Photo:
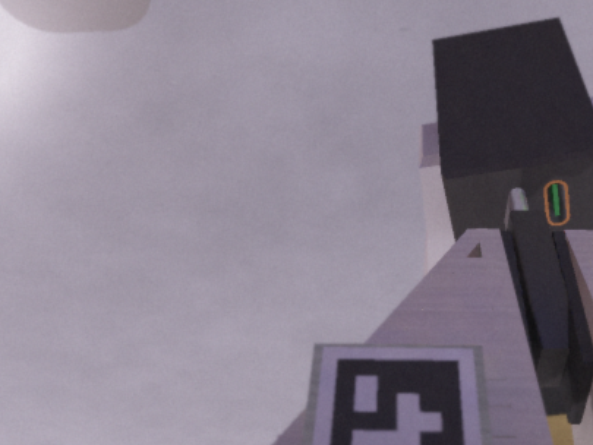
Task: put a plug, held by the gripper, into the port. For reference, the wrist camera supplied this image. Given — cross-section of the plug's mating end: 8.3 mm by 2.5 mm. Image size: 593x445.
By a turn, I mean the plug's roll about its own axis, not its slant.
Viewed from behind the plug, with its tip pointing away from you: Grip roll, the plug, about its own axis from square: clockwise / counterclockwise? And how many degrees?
0°
